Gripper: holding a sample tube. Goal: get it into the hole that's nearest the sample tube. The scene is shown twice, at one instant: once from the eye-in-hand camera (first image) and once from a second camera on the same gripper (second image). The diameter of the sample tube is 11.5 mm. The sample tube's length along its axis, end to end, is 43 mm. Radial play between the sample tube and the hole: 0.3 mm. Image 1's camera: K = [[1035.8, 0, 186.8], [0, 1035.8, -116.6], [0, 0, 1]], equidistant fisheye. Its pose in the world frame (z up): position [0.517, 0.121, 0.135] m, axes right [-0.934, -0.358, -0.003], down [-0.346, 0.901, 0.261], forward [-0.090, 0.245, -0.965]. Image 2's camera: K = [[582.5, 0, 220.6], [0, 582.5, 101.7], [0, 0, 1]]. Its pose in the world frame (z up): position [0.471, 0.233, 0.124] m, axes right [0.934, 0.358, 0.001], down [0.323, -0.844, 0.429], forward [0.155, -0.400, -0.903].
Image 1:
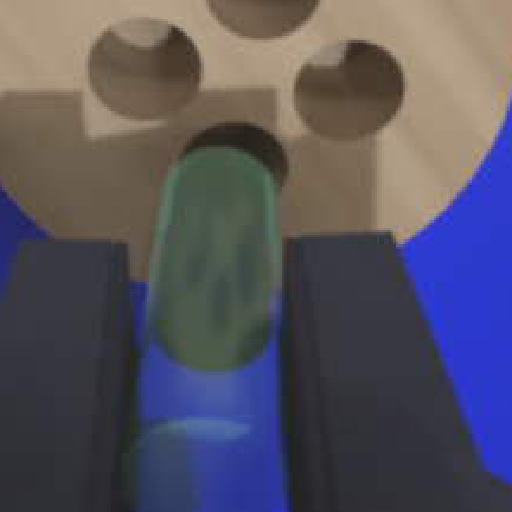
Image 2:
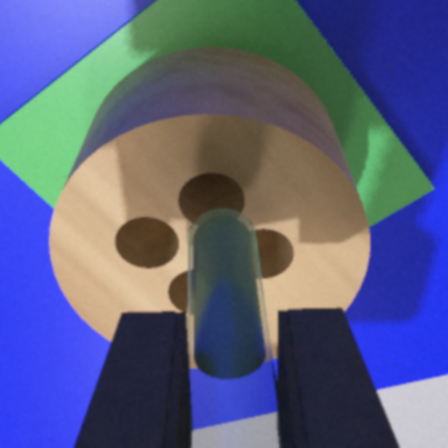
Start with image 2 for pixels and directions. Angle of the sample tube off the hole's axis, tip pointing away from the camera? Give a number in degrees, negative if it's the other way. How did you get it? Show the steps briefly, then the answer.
If it were straight, the sample tube would be seen about 38° from end-on
It's seen about 42° from end-on
Its rear end leans 42 - 38 = 4° away from the camera, so its tip points toward the camera
So: -4
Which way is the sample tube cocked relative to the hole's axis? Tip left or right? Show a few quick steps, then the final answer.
Tip at [221, 232]
30 mm back along its center line: [232, 394]
If it were straight, that would be at [221, 383]
The difference has a component of 11.1 px right
At about 7.92 px/mm, that's 11.1 / 7.92 = 1.4 mm
Its rear end leans asin(1.4 / 30) = 3° that way, so its tip points left
So: Left
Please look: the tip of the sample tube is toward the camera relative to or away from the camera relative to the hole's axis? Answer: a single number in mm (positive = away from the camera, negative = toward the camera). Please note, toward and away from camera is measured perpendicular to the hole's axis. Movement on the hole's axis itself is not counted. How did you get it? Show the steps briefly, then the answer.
Image 2: tip at [221, 232], hole at [211, 201]
Image 1: tip at [219, 192], hole at [233, 170]
Let g be the gap along the axis, d the offset away from image 2's camera, and s the offset to the right in image 2
s ≈ 1.8 mm
In image 2 it looks 5.2 mm out along the axis: 0.57 g + 0.82 d - 0.01 s = 5.2
In image 1 it looks 2.2 mm out along the axis: 0.52 g - 0.85 d - 0.08 s = 2.2
Solving: g = 7.0 mm, d = 1.5 mm
So: +1.5
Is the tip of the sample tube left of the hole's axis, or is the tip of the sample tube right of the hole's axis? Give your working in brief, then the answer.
Tip at [221, 232], hole at [211, 201]
Gap along the axis ≈ 7.0 mm
Pushed straight in, it lands at [221, 207]
Its miss has a component of 9.8 px right
Scale that way ≈ 5.49 px/mm
Offset = 9.8 / 5.49 = 1.8 mm
So: Right
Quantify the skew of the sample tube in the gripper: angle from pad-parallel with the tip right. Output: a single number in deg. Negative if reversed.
-3
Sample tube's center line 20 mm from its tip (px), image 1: [214, 298]
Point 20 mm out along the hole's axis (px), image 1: [241, 278]
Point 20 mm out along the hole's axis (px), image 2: [209, 278]
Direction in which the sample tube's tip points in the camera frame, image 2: [-0.05, -0.50, 0.87]
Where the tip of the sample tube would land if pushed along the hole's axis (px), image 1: [217, 158]
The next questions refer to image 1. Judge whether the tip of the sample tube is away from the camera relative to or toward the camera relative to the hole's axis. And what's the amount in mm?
1.6 mm toward
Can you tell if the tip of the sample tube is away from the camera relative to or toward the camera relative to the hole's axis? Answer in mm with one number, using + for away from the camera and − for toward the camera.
-1.6
